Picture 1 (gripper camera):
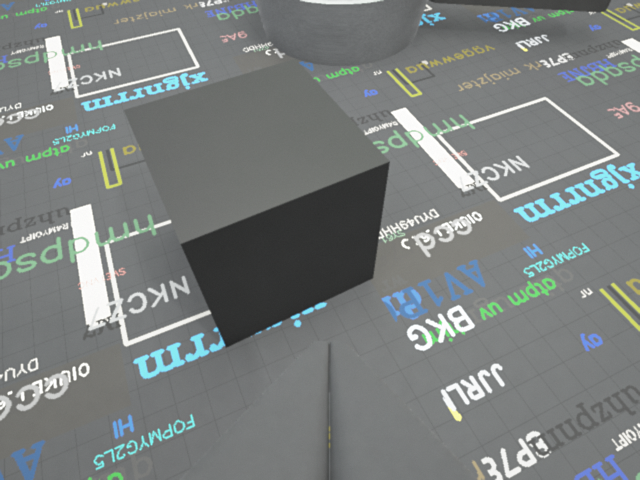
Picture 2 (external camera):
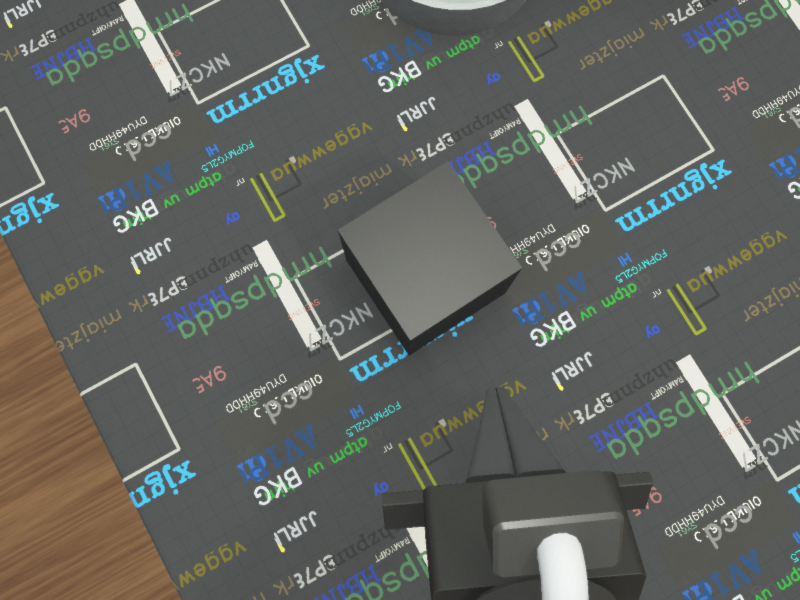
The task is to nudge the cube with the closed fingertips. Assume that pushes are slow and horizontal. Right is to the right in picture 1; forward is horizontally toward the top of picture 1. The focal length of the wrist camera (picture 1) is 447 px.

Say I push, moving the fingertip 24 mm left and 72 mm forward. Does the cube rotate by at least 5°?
No

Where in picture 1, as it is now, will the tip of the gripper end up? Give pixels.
(253, 151)

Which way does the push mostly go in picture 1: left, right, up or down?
up

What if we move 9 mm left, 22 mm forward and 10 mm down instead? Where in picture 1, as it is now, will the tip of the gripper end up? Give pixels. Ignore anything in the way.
(294, 297)

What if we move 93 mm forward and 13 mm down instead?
(326, 138)

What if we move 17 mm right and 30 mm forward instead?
(390, 254)
